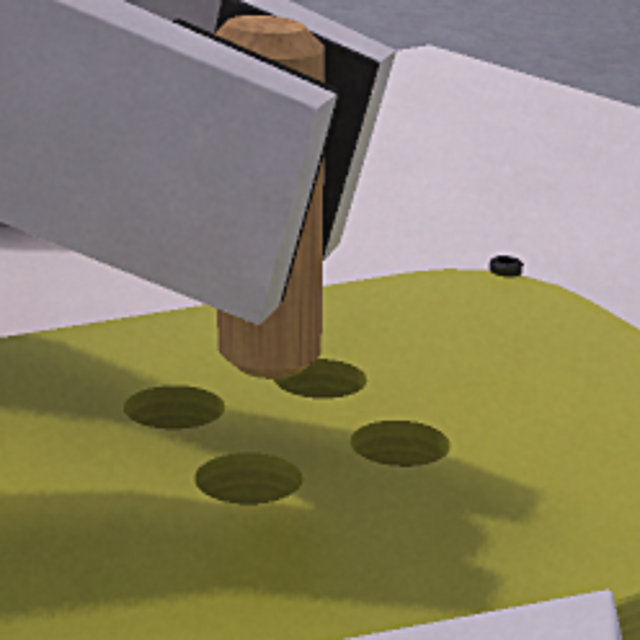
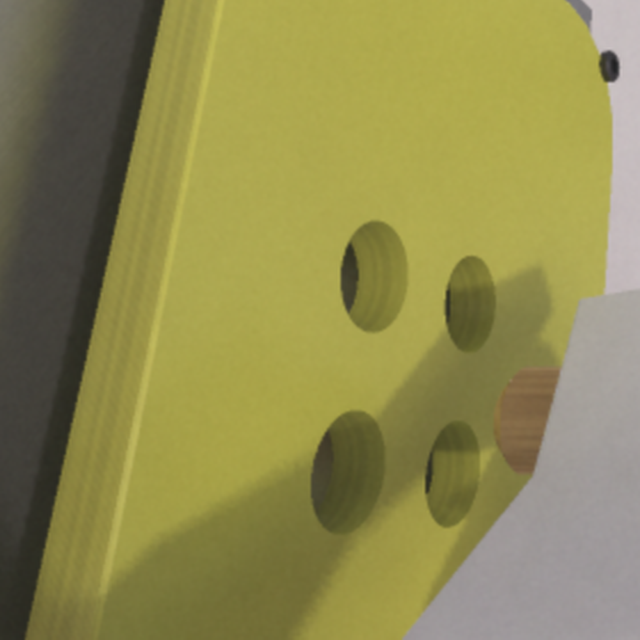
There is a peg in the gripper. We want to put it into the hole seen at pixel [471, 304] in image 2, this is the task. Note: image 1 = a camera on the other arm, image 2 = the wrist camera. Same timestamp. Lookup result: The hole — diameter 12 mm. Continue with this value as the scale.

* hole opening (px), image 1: [400, 442]
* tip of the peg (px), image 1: [270, 364]
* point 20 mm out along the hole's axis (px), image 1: [407, 282]
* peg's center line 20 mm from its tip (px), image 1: [268, 189]
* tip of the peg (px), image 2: [510, 419]
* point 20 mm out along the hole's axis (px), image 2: [619, 300]
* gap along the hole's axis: 10.2 mm
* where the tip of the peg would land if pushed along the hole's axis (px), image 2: [431, 418]
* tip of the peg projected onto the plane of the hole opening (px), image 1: [271, 445]

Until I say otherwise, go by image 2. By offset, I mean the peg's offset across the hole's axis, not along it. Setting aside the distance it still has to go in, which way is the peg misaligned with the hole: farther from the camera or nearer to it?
Nearer

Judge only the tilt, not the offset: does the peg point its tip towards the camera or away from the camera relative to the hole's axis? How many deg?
0 deg

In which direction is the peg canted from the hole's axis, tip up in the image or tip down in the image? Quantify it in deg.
0 deg
